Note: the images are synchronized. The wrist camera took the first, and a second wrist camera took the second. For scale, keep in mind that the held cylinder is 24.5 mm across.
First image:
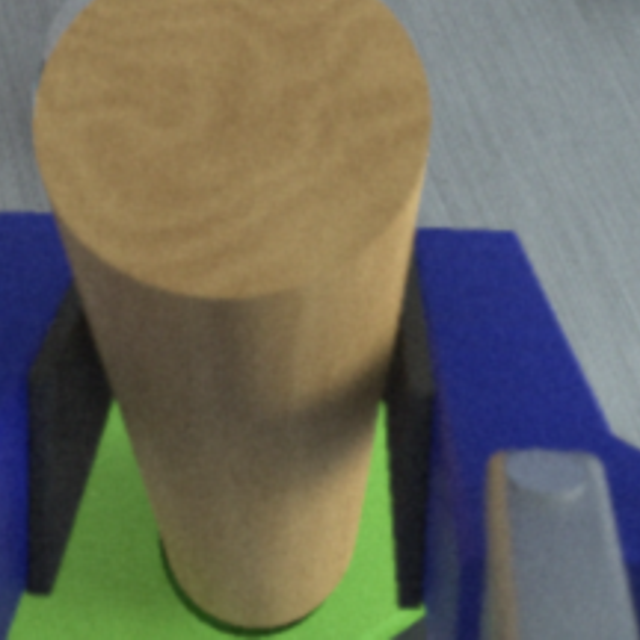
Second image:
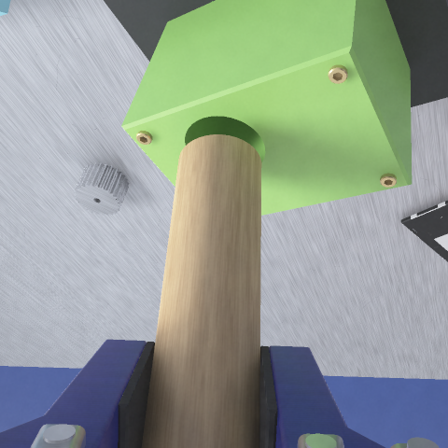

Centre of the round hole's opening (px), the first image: [253, 533]
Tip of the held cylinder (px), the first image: [260, 521]
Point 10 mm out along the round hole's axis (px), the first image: [264, 516]
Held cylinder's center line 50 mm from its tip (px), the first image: [253, 402]
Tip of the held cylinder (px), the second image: [220, 164]
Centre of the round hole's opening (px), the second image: [224, 147]
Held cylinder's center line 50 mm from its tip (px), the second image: [209, 317]
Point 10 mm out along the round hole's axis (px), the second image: [218, 171]
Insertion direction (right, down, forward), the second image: [0.17, -0.80, 0.58]
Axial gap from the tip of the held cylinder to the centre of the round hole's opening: 7.2 mm
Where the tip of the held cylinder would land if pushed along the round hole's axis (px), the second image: [224, 147]
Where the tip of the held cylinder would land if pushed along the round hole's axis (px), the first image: [253, 533]

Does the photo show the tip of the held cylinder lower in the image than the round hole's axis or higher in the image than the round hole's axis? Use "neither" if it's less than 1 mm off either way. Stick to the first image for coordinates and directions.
neither

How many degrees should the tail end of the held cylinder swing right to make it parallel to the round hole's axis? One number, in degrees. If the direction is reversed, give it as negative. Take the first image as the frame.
8

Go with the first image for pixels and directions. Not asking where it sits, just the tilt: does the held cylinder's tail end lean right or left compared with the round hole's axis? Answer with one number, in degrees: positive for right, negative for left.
-8

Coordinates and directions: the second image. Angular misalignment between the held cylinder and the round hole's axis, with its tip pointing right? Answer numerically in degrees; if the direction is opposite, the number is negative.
-8

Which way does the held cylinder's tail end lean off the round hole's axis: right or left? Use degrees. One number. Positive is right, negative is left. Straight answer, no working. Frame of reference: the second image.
8
